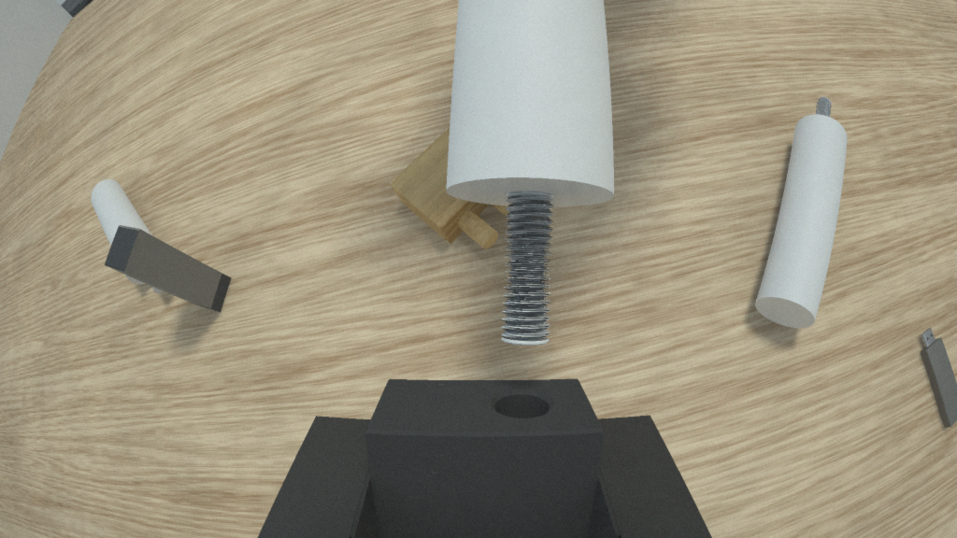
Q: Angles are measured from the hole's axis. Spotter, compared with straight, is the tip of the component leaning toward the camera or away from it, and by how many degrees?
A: Toward the camera, 11°

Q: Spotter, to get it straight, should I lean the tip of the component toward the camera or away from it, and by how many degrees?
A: Away from the camera, 11°

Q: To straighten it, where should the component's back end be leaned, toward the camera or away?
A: It should be leaned toward the camera.
